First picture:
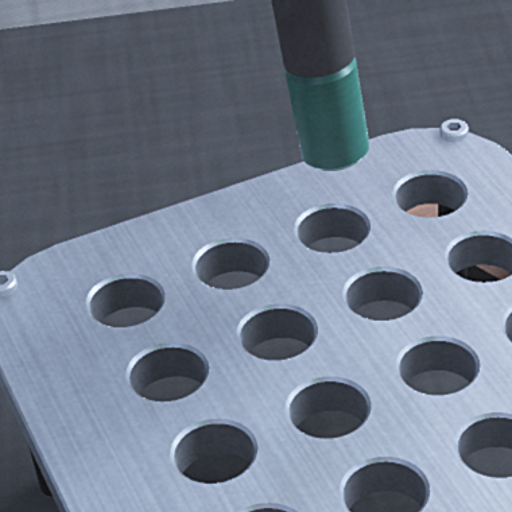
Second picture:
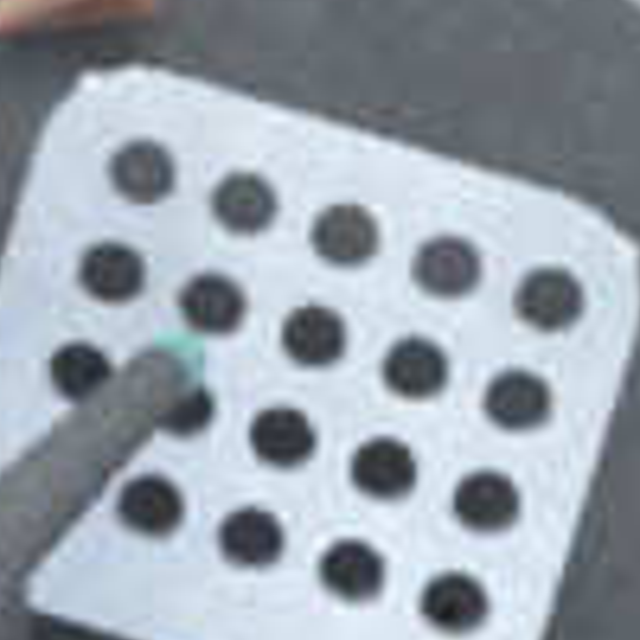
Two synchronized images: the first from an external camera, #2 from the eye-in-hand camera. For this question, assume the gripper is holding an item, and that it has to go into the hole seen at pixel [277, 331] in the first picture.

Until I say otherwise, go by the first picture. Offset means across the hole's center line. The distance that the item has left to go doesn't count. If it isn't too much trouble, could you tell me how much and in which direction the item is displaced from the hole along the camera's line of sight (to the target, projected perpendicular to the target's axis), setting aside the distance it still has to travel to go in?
7.1 mm away from the camera
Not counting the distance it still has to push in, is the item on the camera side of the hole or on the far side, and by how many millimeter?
On the far side, 7.1 mm.
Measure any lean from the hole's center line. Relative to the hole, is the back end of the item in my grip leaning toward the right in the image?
No
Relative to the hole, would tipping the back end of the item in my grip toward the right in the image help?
Yes
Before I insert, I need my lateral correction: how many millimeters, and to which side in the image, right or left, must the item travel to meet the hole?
9.7 mm, left
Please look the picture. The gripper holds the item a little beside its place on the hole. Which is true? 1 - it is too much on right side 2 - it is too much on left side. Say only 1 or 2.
1
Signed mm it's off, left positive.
-9.7 mm
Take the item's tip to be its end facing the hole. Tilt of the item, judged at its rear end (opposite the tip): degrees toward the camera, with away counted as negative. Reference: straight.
-6°
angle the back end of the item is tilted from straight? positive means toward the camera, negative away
-6°
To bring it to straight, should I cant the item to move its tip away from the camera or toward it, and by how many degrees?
Tip away from the camera, 6°
